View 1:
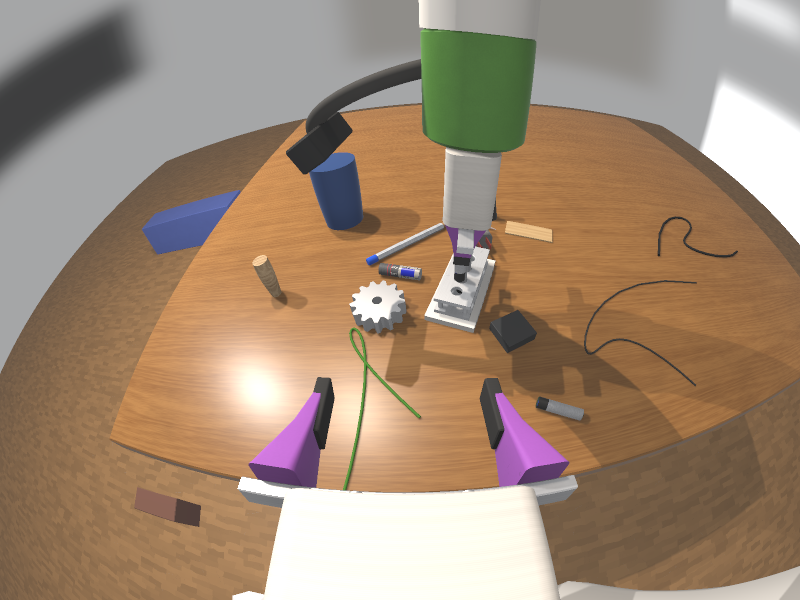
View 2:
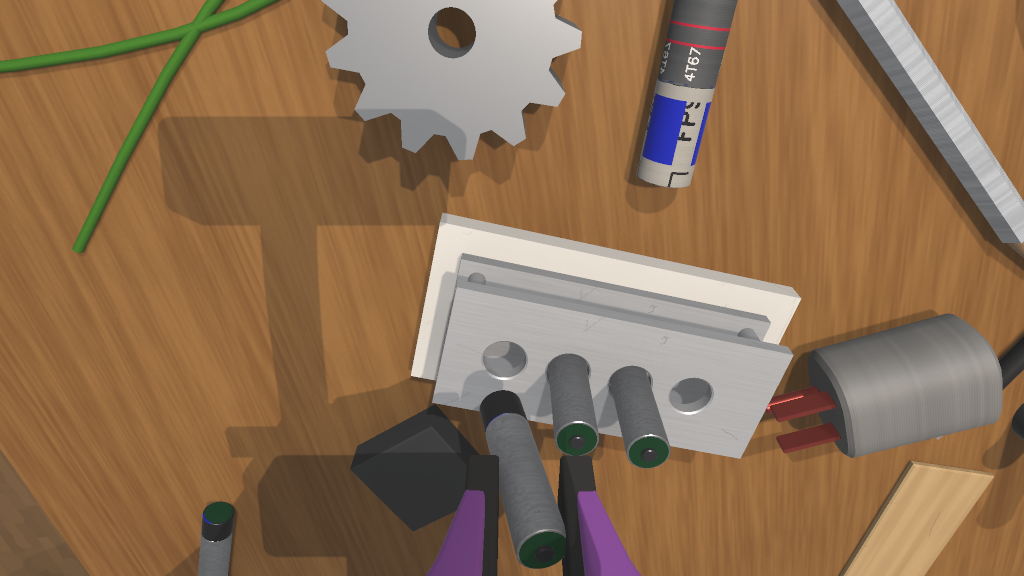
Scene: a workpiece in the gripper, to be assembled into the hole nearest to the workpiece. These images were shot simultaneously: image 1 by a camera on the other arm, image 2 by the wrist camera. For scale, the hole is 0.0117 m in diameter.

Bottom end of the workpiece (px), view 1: (459, 279)
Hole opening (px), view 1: (456, 290)
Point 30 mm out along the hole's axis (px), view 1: (458, 268)
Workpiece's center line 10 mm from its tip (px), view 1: (459, 270)
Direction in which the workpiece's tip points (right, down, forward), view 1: [0.06, 0.80, 0.60]
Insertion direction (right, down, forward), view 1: [0.10, 0.67, 0.74]
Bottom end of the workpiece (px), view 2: (500, 406)
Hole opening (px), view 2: (504, 360)
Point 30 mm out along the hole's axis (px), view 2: (503, 434)
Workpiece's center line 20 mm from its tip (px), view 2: (517, 462)
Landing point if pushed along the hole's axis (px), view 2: (501, 366)
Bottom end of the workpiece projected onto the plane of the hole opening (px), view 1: (458, 291)
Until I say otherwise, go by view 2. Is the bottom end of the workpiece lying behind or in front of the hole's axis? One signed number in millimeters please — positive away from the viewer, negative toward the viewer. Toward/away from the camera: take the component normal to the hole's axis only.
1.9
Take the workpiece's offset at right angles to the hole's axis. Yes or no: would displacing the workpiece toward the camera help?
Yes
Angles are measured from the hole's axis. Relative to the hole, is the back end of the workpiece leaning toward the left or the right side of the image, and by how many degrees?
Toward the right side, 12 degrees
